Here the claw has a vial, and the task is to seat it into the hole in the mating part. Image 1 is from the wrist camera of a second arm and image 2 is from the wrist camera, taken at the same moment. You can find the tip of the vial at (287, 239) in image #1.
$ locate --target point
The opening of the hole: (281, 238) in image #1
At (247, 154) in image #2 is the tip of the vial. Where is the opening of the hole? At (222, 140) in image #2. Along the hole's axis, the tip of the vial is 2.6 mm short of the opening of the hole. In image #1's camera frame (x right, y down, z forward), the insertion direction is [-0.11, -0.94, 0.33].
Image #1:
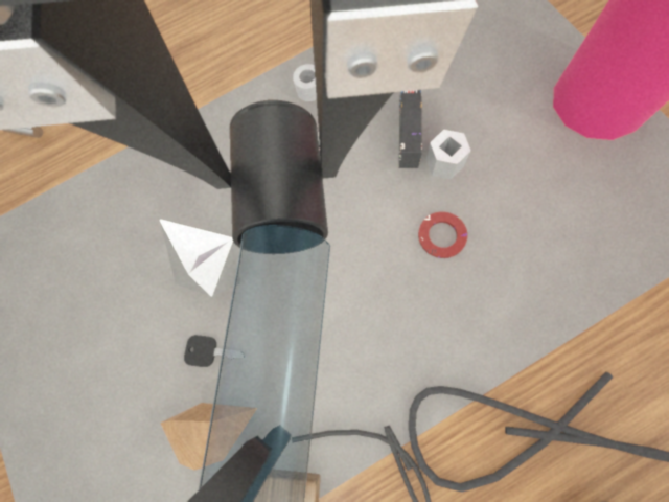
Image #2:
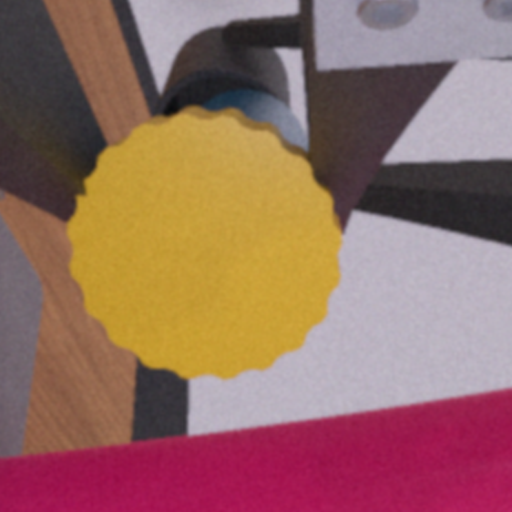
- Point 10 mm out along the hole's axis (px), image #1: (283, 268)
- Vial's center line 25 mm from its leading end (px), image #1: (276, 320)
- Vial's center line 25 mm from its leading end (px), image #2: (239, 173)
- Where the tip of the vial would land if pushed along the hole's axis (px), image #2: (247, 150)
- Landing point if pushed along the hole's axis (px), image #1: (286, 232)
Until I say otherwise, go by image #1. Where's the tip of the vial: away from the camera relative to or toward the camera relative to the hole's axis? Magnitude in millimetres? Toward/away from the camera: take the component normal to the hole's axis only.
5 mm toward
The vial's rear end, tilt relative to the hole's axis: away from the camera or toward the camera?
Away
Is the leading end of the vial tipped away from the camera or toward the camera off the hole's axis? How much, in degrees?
2 degrees toward
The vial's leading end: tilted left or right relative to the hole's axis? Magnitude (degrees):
11 degrees right
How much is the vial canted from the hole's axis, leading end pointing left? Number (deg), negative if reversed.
-11
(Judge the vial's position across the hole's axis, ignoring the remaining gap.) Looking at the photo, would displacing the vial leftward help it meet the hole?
Yes
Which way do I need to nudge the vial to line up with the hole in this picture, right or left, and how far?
Left, 2 mm
